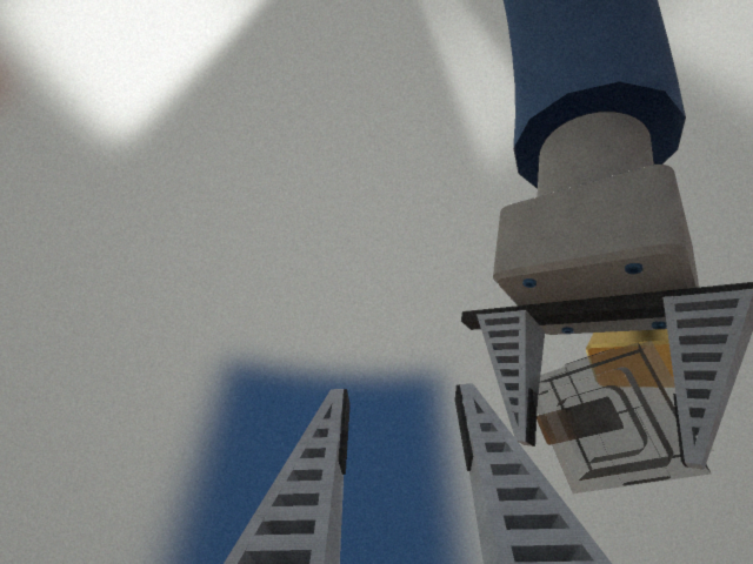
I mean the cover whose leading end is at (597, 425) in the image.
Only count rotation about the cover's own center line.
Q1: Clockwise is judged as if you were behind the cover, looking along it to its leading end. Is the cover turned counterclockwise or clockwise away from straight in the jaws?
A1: clockwise

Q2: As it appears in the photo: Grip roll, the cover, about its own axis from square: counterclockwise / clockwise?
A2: counterclockwise

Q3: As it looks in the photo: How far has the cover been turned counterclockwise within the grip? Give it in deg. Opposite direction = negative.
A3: 18.8
